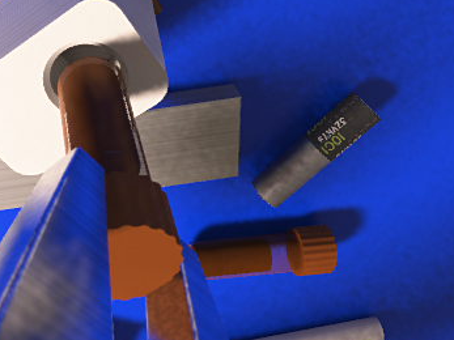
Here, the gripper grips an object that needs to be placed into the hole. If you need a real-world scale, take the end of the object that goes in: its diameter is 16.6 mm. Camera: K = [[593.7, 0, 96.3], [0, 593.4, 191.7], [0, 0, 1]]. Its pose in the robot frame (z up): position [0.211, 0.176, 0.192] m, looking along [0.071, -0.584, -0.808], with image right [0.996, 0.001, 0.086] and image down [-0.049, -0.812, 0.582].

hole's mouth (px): [85, 81]
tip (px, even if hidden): [90, 84]
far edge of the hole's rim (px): [85, 112]
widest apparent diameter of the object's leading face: 60 px
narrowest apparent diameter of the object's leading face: 51 px
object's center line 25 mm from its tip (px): [103, 147]
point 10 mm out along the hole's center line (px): [85, 101]
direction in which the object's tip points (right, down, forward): [-0.12, -0.69, 0.72]
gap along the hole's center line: 2.9 mm
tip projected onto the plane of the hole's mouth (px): [90, 78]
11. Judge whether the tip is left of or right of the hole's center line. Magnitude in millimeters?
1.2 mm right
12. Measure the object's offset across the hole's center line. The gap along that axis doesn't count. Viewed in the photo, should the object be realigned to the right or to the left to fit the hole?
Left
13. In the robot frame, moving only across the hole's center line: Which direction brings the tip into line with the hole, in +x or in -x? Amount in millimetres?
1.2 mm -x
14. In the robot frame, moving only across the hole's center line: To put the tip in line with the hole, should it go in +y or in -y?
-y
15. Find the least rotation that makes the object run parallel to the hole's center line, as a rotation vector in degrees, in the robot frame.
[-4, -6, -1]
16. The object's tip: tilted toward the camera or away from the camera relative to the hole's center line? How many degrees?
4.4° toward
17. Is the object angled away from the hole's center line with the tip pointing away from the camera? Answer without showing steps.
no
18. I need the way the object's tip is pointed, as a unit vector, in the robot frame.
[-0.03, 0.14, -0.99]
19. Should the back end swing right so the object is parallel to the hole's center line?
no
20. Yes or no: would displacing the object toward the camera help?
No
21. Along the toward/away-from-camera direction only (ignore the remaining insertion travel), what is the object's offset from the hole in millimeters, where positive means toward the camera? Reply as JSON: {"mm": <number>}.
{"mm": 0.7}
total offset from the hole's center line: 1.4 mm
